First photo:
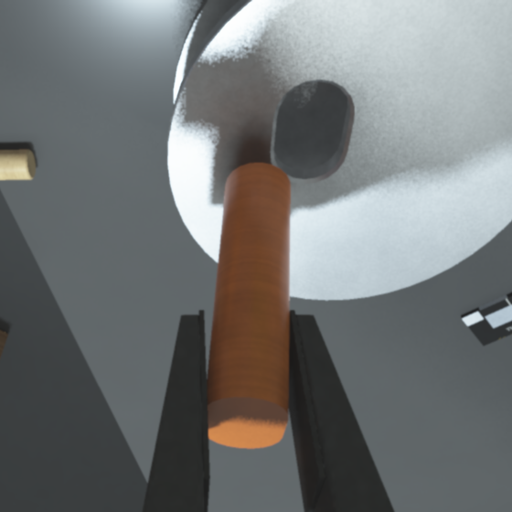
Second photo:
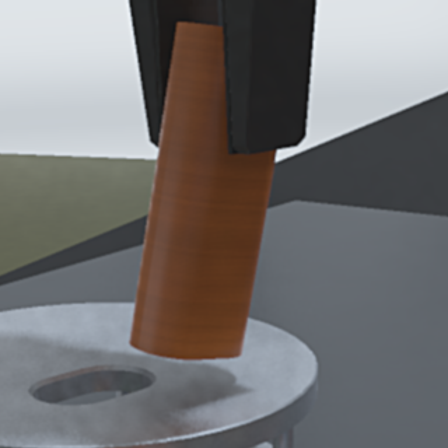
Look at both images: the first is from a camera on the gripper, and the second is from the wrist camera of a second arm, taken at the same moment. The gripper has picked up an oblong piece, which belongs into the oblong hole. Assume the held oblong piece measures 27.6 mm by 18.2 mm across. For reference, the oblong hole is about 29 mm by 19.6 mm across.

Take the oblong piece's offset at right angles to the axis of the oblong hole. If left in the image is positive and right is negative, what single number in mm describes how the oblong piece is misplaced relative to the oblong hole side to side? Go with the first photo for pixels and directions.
+17 mm
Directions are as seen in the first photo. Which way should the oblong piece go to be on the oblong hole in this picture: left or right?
right
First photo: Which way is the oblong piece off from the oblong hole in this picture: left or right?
left
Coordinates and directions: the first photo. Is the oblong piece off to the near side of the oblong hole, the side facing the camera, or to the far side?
far
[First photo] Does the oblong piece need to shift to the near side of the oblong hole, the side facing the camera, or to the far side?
near
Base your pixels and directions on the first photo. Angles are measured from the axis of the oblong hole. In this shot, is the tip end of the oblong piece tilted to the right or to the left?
It's tilted to the right.
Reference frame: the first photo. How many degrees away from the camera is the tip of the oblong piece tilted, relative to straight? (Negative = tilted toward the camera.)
-9.2°
